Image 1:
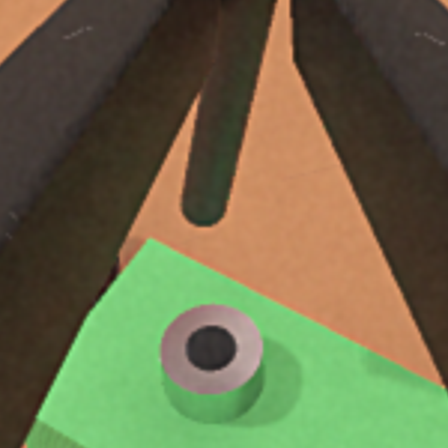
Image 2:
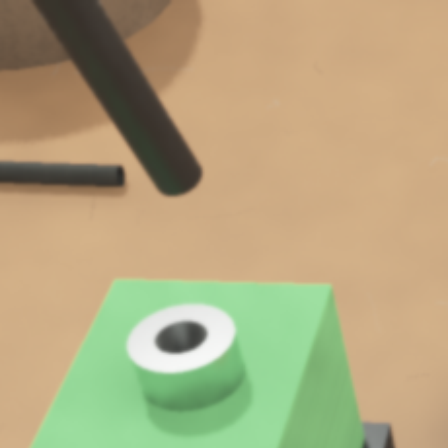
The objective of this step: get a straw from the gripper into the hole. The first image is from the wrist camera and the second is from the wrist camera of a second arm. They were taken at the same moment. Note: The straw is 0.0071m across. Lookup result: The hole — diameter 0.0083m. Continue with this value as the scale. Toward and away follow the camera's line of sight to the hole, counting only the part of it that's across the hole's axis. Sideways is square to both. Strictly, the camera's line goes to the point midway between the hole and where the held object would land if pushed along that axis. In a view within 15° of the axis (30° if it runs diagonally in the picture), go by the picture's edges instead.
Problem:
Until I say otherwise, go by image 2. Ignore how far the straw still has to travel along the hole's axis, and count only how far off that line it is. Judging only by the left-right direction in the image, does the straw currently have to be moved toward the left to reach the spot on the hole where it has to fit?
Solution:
Yes
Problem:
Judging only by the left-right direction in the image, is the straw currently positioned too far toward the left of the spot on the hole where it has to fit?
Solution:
No
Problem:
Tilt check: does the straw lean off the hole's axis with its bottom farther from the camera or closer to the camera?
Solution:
farther
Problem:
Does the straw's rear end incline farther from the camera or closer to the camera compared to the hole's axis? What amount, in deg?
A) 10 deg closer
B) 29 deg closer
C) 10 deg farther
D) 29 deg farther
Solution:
A
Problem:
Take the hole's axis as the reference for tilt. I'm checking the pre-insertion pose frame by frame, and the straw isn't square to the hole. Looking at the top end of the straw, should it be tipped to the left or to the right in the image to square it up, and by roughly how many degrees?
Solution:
To the right, about 13°
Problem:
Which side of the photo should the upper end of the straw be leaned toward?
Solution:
The right.
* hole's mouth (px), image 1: (211, 348)
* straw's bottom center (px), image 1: (203, 205)
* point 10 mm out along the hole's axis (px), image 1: (207, 311)
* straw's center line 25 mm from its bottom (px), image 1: (219, 129)
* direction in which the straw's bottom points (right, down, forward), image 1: [-0.09, 0.60, 0.80]
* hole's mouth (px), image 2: (181, 337)
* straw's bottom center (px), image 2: (179, 177)
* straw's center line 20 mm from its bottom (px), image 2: (114, 76)
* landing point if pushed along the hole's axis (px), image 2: (222, 325)
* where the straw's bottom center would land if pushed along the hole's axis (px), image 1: (213, 312)
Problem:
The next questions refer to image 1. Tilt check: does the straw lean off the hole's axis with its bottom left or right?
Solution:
left
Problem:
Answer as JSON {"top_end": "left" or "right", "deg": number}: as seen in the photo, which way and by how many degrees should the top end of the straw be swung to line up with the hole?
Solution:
{"top_end": "left", "deg": 7}
